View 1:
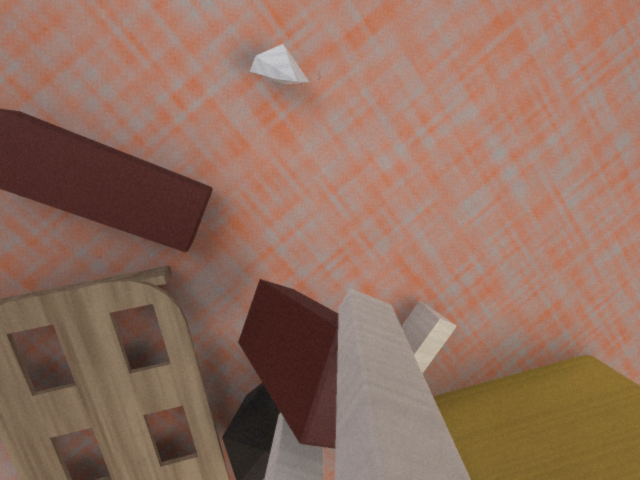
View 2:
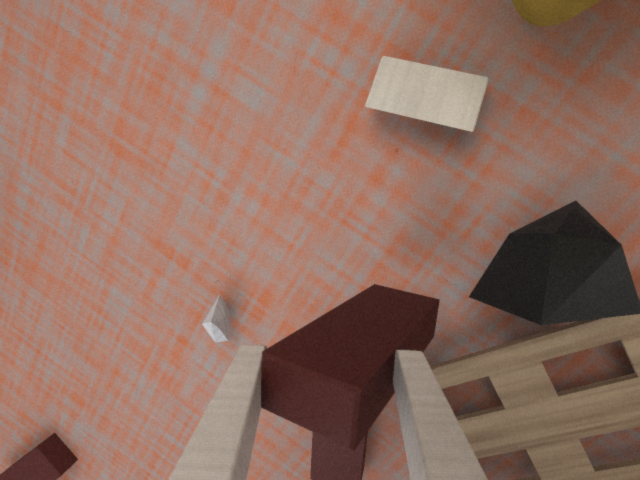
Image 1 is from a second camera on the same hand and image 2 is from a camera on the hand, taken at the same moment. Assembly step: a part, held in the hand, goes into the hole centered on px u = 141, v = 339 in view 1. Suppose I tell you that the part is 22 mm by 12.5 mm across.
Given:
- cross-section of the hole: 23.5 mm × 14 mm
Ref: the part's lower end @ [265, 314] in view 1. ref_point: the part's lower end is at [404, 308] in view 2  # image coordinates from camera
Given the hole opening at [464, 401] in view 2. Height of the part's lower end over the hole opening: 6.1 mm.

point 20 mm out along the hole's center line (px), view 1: [122, 372]
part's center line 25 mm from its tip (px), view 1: [288, 335]
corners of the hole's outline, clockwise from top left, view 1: [109, 312], [153, 303], [170, 364], [129, 373]
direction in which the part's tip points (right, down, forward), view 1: [-0.38, -0.05, 0.92]
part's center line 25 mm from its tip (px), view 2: [376, 333]
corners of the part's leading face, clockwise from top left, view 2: [376, 286], [437, 300], [432, 333], [373, 316]
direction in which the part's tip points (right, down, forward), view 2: [0.49, -0.12, 0.86]
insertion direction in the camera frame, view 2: [0.27, -0.28, 0.92]
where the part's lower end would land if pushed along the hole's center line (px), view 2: [405, 301]
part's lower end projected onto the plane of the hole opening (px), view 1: [265, 307]
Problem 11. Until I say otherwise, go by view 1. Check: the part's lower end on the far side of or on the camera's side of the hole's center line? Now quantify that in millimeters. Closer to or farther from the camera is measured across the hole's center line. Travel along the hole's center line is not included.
19.8 mm to the camera's side
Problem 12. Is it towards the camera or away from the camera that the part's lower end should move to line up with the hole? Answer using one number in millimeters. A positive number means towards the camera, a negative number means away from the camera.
-19.8
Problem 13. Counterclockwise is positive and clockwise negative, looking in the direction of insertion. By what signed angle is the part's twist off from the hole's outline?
-32°
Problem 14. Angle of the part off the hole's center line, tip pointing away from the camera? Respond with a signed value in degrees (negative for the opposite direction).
13
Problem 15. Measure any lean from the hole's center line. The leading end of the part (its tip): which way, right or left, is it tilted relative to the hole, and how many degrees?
Left, 9°
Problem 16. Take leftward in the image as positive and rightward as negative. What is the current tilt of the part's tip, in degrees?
9°
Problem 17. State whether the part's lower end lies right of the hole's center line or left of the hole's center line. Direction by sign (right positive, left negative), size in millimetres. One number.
38.3
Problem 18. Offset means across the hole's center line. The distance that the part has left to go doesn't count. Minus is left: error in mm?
38.3 mm
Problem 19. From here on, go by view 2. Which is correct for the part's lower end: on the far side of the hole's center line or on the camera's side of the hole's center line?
camera's side
